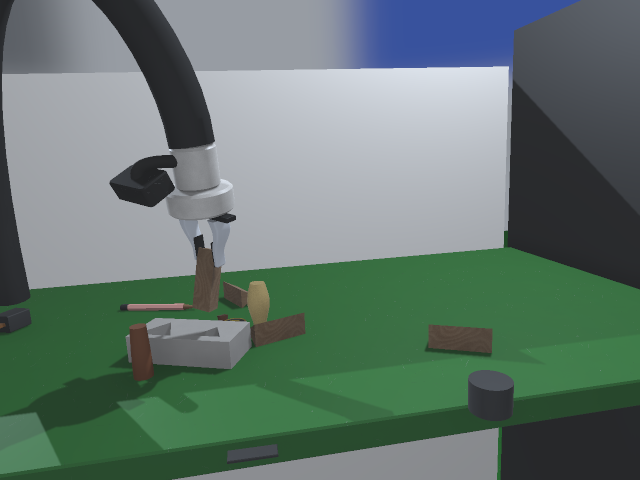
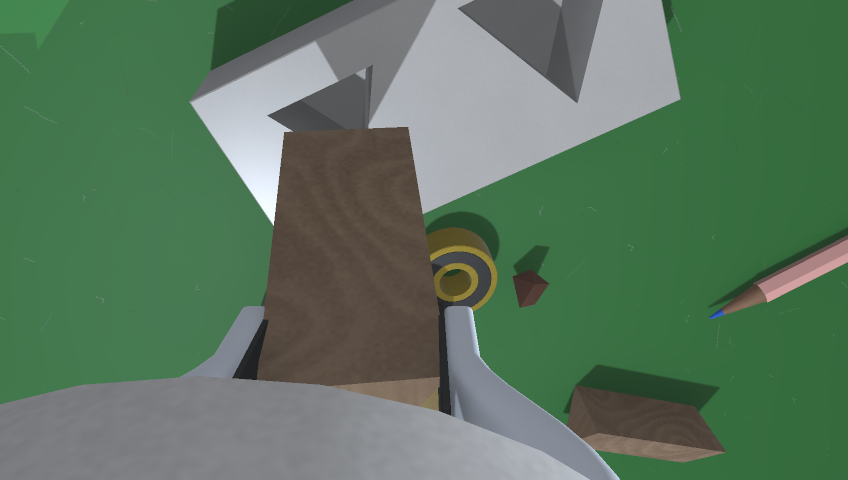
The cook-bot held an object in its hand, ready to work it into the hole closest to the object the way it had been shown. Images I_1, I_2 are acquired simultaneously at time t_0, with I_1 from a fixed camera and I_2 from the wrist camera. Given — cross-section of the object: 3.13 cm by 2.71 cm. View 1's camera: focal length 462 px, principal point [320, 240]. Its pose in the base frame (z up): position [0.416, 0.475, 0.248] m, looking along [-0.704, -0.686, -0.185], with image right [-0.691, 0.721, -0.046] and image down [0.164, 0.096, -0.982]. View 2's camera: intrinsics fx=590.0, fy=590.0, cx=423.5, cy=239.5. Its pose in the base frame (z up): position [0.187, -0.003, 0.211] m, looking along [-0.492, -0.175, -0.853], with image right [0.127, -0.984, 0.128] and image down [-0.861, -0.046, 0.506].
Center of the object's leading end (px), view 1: [206, 309]
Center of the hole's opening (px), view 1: [210, 332]
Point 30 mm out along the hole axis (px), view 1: [208, 309]
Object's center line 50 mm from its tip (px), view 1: [210, 269]
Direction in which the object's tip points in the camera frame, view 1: [-0.10, 1.00, 0.02]
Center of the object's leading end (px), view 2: [349, 158]
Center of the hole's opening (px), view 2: [335, 120]
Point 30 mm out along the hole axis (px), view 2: [335, 158]
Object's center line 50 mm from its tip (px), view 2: [353, 302]
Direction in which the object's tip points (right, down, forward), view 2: [-0.11, -0.68, 0.72]
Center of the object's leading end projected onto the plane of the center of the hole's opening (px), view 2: [347, 120]
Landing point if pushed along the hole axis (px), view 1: [208, 332]
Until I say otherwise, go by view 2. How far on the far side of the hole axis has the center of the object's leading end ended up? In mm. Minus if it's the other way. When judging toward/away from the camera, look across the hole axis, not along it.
0
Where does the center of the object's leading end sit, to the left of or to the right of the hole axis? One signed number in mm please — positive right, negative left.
+4
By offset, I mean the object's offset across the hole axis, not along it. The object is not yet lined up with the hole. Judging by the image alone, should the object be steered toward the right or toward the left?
Toward the left
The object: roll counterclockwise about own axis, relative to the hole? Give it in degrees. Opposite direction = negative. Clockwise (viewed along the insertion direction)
-23
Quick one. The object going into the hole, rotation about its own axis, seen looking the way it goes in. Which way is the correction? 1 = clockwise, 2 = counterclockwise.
2
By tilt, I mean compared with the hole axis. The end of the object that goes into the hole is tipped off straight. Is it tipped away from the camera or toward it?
toward
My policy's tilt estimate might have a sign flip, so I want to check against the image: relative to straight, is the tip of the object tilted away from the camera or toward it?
The tip is tilted toward the camera.
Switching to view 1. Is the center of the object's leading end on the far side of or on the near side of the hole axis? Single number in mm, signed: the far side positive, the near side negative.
+3
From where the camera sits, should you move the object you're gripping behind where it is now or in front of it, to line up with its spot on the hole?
In front
